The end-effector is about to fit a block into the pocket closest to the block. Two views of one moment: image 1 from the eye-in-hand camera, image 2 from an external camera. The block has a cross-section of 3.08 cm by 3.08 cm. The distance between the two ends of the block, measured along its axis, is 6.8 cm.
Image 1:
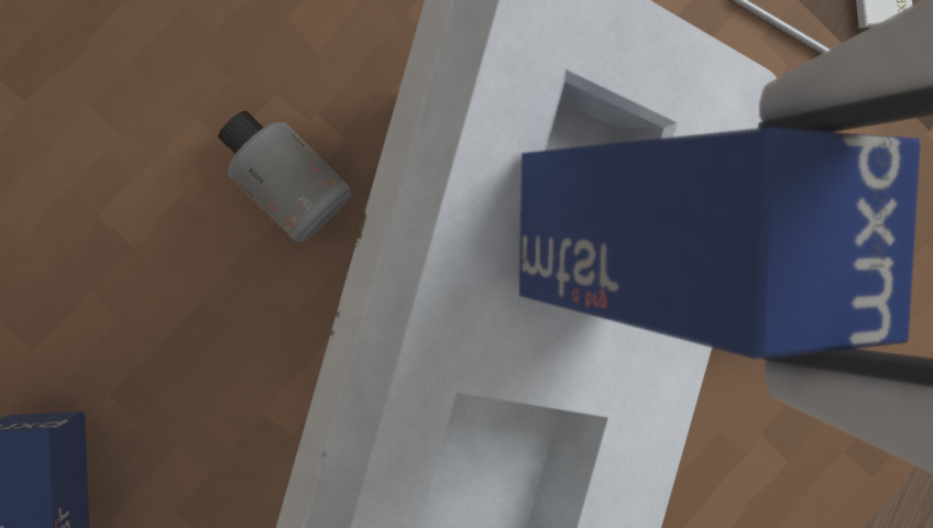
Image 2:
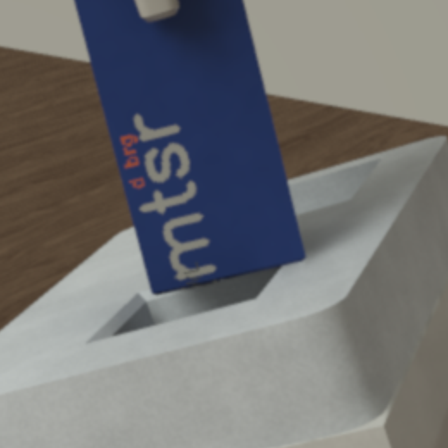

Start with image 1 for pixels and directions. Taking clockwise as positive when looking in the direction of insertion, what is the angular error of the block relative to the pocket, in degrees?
-15°

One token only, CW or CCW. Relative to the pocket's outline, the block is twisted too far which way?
CCW

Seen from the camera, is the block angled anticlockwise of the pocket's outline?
Yes

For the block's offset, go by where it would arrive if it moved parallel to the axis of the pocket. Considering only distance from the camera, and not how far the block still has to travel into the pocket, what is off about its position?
It is too close to the camera

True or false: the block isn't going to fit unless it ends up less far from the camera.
False

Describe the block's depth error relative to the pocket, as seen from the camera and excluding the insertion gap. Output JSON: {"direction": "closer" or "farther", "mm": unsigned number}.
{"direction": "closer", "mm": 7}

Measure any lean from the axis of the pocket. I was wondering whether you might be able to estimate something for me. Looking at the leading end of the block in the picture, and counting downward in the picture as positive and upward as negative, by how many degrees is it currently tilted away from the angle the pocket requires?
+3°

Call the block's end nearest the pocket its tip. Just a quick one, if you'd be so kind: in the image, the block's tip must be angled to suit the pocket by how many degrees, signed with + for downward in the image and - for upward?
-3°

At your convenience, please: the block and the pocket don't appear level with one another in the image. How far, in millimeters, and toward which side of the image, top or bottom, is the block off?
Toward the bottom, 12 mm

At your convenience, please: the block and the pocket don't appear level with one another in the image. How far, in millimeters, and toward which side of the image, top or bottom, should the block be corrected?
Toward the top, 12 mm

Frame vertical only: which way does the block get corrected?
Toward the top

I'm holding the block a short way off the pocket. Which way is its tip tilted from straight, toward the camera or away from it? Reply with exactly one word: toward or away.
away

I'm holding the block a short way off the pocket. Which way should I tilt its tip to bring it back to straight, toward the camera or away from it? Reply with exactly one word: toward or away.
toward
